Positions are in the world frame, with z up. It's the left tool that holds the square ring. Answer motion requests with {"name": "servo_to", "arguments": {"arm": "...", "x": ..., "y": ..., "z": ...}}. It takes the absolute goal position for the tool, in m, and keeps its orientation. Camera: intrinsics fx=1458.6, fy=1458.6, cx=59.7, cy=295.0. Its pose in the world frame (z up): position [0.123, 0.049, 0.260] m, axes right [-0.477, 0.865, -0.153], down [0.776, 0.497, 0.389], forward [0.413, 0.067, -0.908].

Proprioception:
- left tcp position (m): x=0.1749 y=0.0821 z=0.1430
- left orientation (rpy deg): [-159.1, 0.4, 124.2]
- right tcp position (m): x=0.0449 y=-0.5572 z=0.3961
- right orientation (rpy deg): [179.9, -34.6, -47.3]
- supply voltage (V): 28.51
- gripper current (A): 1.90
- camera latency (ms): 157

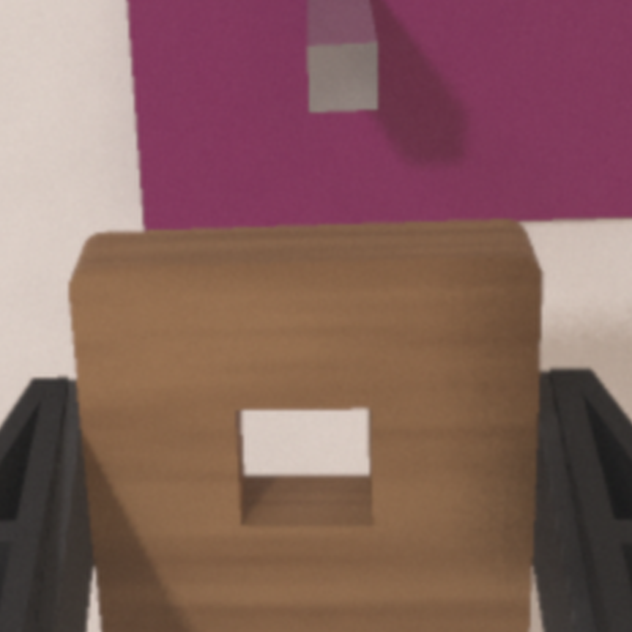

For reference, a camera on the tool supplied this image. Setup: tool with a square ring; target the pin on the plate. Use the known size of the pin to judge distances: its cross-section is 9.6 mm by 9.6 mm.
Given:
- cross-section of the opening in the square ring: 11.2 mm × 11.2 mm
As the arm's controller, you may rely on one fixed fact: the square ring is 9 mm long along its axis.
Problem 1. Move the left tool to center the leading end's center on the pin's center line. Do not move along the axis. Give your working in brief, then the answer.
Now at x=0.1749 y=0.0821 z=0.1430
Move by x=-0.0101 y=-0.0002 z=0.0000
x: 0.1749 - 0.0101 = 0.1648
y: 0.0821 - 0.0002 = 0.0819
z: 0.1430 + 0.0000 = 0.1430
So: {"name": "servo_to", "arguments": {"arm": "left", "x": 0.1648, "y": 0.0819, "z": 0.1430}}
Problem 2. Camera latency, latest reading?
157 ms
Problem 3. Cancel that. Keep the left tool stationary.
{"name": "servo_to", "arguments": {"arm": "left", "x": 0.1749, "y": 0.0821, "z": 0.1430}}
